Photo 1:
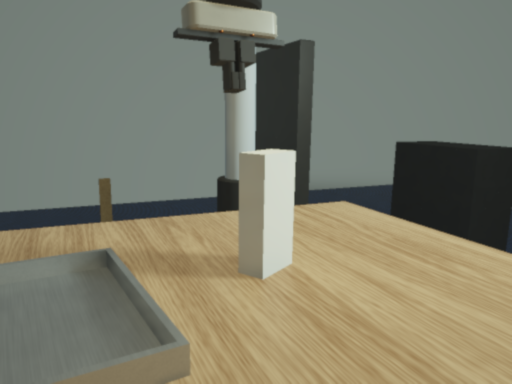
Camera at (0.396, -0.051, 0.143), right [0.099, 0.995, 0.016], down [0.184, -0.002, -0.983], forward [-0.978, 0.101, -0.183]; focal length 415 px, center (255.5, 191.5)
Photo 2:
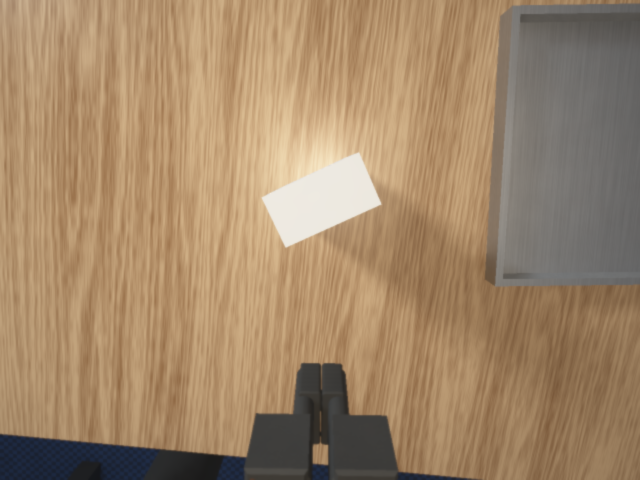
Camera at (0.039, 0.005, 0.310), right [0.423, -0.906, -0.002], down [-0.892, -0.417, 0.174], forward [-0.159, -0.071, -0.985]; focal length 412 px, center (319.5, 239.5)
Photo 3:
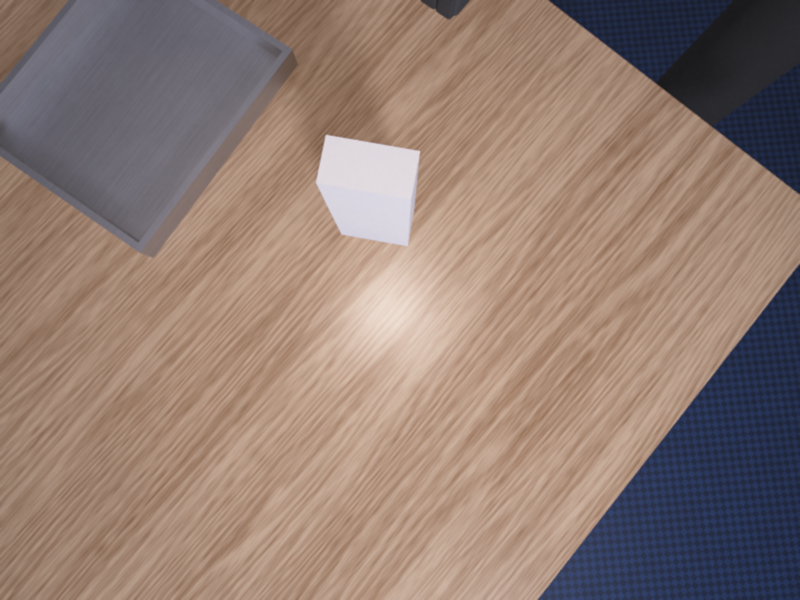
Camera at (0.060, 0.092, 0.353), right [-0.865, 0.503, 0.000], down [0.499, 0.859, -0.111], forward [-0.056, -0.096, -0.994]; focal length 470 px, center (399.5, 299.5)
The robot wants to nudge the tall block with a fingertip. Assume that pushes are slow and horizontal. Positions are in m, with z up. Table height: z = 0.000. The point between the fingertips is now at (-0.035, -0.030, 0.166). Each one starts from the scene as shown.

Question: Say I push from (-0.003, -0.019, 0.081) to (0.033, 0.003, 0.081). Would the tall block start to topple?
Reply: Yes

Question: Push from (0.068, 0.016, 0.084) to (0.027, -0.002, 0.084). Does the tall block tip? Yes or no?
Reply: Yes

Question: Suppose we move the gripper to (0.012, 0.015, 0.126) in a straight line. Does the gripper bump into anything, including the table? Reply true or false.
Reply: false
